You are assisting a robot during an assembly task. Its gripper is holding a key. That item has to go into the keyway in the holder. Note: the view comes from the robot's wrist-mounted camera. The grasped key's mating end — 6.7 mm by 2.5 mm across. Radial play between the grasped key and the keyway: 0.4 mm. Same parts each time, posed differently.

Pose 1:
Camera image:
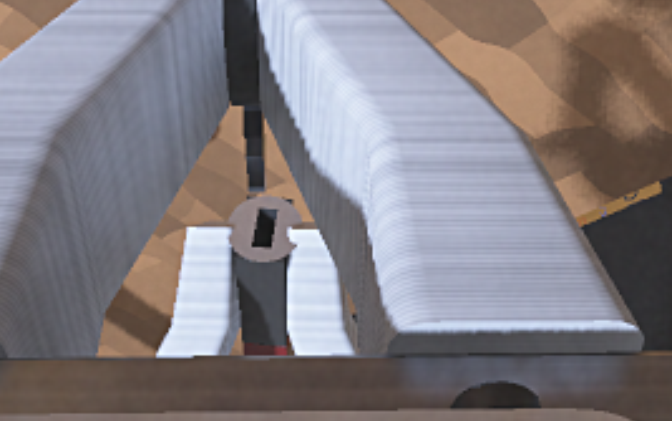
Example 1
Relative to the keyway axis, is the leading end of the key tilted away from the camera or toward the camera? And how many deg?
0°
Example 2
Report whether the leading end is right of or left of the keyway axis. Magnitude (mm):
Left, 0.8 mm
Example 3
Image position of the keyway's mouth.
[264, 227]
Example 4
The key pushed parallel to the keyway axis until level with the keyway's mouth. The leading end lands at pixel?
[261, 252]

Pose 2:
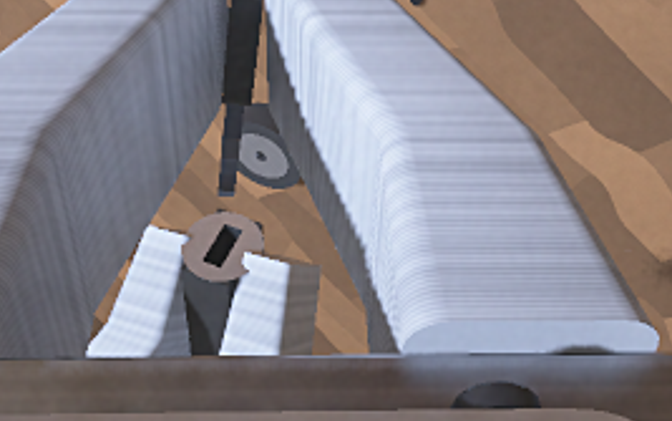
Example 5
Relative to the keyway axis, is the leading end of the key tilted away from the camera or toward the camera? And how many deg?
Away, 4°
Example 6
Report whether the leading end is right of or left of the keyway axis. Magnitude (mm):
Right, 1.1 mm
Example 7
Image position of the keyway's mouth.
[222, 245]
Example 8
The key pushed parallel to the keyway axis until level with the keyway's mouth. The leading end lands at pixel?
[229, 239]

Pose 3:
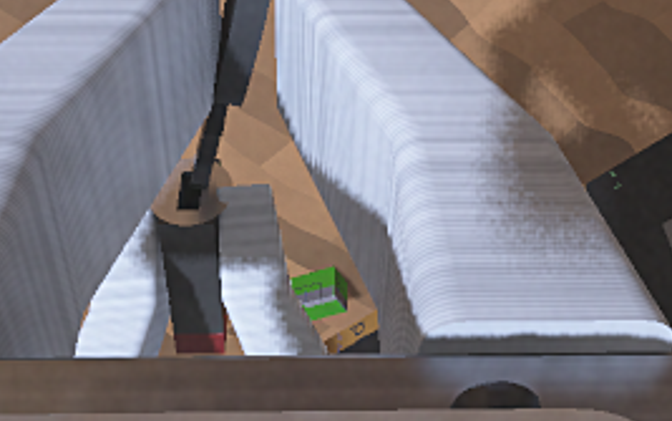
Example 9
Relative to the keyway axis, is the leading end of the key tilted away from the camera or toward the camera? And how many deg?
Away, 6°
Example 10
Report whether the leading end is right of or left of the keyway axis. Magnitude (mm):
Right, 1.3 mm
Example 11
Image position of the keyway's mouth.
[190, 190]
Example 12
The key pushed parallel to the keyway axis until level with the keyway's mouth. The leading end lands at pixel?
[199, 186]

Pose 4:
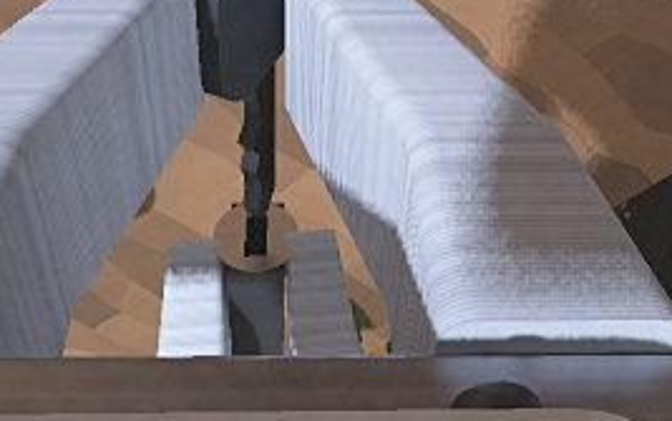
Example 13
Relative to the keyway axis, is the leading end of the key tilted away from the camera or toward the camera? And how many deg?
Toward, 2°
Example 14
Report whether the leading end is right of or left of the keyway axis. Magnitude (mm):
Right, 0.4 mm
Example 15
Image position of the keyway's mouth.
[256, 235]
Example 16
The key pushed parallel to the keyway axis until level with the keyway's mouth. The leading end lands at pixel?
[258, 236]

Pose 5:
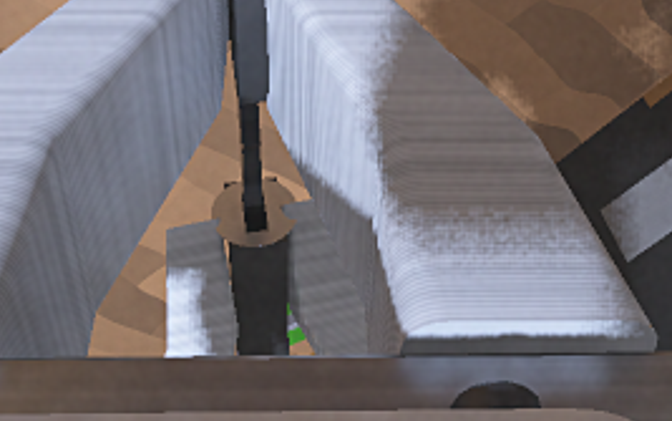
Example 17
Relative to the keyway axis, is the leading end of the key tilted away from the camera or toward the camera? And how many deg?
0°
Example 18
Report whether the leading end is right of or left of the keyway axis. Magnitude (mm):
Left, 0.2 mm
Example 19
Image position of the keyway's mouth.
[254, 211]
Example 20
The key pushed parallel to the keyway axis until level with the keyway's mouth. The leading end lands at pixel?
[253, 211]

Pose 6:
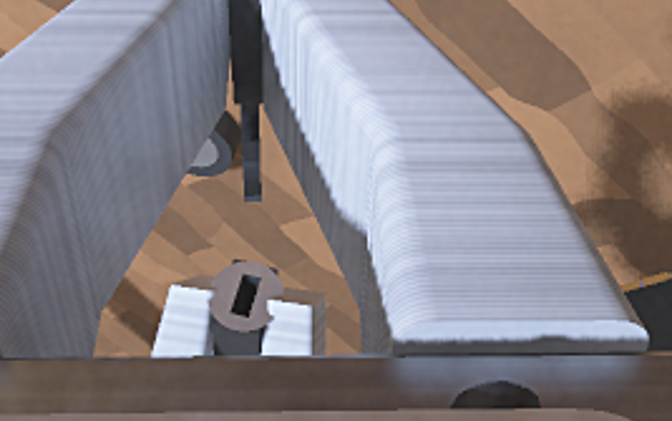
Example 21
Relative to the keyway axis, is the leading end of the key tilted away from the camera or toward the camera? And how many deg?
Toward, 2°
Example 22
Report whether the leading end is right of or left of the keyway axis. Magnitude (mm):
Right, 1.4 mm
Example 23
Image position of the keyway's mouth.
[245, 295]
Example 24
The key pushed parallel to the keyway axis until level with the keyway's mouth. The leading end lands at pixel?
[254, 297]

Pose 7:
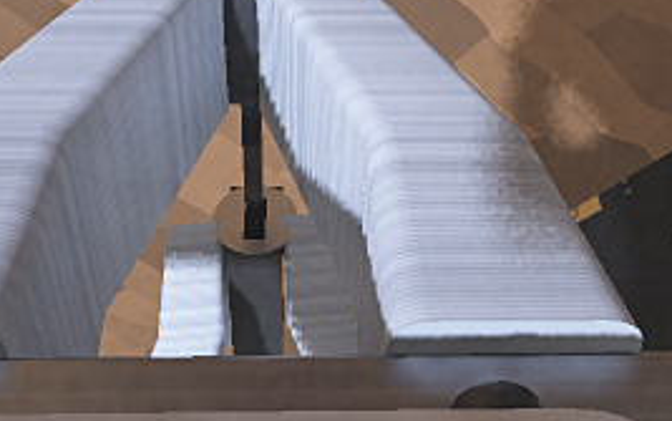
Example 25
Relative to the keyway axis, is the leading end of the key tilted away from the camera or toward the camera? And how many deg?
0°
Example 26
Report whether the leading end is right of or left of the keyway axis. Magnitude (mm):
0.0 mm
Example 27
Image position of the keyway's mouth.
[255, 218]
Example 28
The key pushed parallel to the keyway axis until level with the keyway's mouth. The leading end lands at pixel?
[255, 218]

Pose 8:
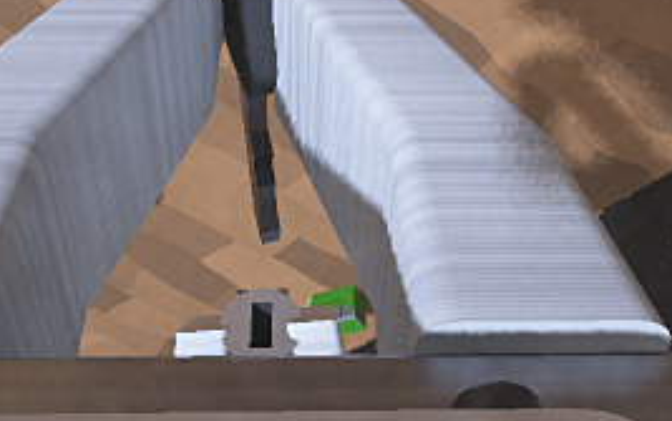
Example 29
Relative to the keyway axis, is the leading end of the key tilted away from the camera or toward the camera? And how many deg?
Toward, 13°
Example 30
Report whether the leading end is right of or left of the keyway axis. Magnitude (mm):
Right, 1.6 mm
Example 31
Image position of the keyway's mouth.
[261, 325]
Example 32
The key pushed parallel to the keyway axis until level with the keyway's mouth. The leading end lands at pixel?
[271, 325]
